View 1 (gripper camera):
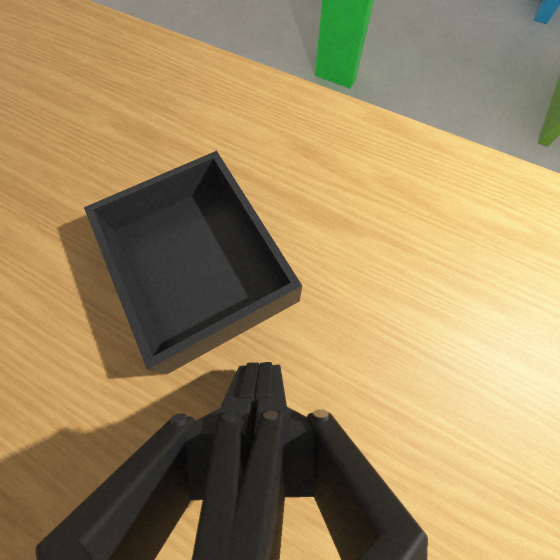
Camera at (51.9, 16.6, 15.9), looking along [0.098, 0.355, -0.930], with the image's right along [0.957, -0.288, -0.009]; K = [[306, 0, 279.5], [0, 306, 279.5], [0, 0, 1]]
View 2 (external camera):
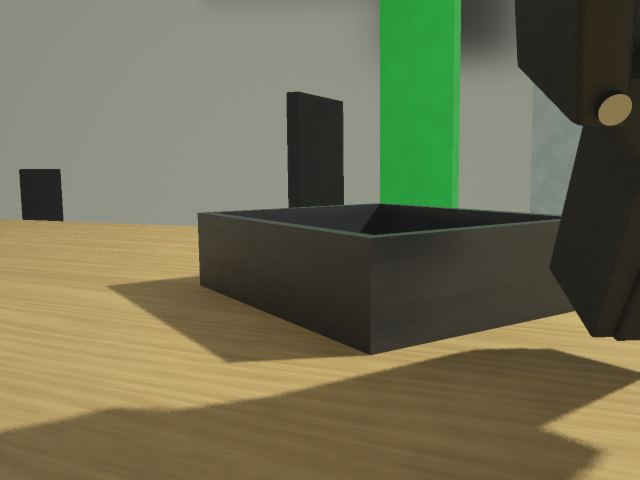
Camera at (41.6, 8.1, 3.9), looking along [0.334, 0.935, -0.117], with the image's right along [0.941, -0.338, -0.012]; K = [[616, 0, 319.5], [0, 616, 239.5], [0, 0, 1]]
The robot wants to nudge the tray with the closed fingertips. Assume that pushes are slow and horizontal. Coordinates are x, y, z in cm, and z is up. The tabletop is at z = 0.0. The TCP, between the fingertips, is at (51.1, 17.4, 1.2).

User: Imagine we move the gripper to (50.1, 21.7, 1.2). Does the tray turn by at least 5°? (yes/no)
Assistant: no

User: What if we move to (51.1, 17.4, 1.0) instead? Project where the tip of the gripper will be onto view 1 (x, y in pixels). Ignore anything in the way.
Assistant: (260, 387)
